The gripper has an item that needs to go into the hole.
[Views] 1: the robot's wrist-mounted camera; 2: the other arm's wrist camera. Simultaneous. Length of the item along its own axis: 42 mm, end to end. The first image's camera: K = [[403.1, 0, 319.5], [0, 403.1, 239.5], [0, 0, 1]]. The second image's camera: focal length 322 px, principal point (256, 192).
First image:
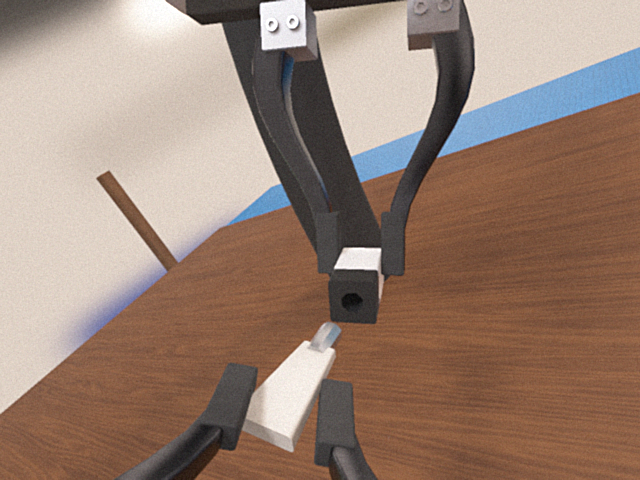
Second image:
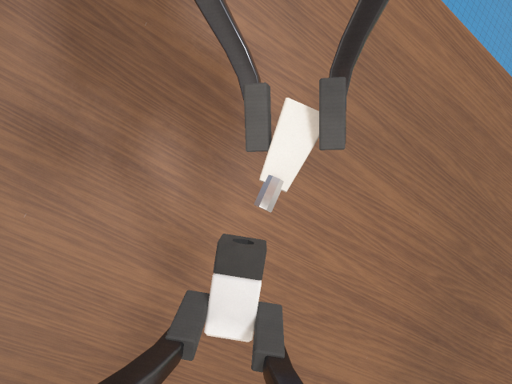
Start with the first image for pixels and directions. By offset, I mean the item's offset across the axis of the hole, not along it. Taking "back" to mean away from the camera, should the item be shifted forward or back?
forward

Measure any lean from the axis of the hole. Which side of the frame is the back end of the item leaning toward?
Left

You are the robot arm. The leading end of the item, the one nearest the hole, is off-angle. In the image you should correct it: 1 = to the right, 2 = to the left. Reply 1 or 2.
2

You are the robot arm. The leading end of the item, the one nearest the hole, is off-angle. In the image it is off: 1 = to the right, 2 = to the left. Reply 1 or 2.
1

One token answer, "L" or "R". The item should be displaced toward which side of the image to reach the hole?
R

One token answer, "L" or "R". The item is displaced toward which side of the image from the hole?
L

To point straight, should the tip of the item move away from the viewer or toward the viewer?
away

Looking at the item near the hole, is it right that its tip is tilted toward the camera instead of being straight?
Yes

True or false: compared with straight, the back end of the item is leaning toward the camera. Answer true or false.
false
